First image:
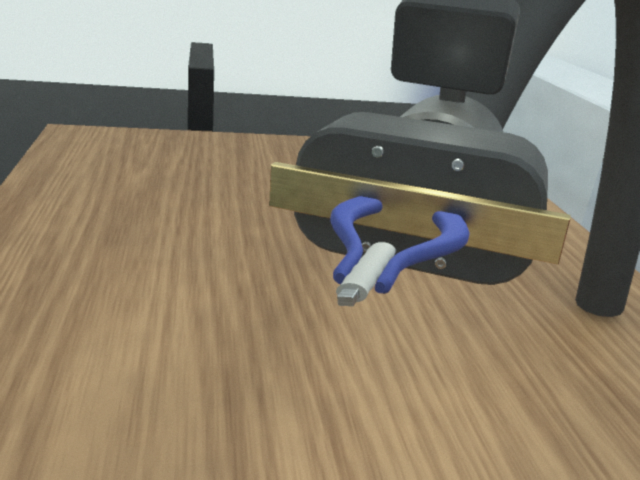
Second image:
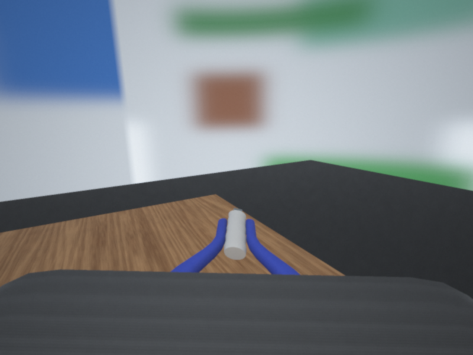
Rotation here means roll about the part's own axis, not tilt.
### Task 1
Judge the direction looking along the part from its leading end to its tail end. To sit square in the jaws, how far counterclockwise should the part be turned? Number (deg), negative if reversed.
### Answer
-12
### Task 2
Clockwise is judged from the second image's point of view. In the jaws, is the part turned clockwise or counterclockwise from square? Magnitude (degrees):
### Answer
12° clockwise
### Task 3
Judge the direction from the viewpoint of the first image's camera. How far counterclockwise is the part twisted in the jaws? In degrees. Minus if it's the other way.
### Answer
12
